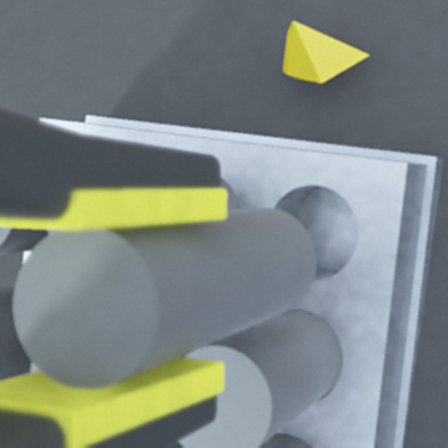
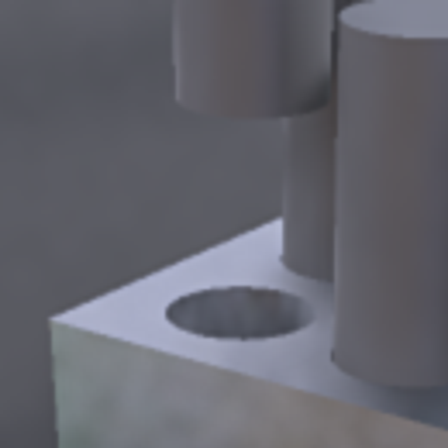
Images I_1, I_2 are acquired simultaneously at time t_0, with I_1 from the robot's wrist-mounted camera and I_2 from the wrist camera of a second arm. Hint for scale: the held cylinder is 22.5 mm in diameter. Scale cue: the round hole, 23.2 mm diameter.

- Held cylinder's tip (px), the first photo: (265, 261)
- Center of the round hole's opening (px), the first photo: (312, 232)
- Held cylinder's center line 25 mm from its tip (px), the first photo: (215, 274)
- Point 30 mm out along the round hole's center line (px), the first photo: (266, 241)
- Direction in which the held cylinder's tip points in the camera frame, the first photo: [0.26, 0.03, 0.96]
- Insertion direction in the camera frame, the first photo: [0.26, 0.03, 0.96]
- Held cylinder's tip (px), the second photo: (253, 97)
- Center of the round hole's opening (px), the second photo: (240, 312)
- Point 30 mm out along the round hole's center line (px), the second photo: (238, 107)
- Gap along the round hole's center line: 30.4 mm
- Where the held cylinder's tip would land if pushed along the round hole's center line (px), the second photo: (254, 304)
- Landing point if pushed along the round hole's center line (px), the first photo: (311, 249)

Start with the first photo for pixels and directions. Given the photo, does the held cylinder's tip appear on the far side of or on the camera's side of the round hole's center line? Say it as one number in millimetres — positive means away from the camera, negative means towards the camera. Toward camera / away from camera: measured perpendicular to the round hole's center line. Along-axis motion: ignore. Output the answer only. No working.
1.0

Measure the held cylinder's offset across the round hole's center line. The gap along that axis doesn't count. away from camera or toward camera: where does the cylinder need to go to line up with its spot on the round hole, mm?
toward camera, 1.0 mm

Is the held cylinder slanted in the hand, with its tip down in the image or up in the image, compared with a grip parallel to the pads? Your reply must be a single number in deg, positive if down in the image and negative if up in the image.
0

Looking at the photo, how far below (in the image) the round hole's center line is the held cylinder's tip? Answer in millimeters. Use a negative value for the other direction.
4.0

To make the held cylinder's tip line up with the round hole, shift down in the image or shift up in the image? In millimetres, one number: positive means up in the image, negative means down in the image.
4.0

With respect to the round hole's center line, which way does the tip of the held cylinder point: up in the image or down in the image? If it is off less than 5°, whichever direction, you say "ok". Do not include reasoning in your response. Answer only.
ok

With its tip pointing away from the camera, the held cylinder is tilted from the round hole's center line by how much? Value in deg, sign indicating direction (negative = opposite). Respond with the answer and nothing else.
0
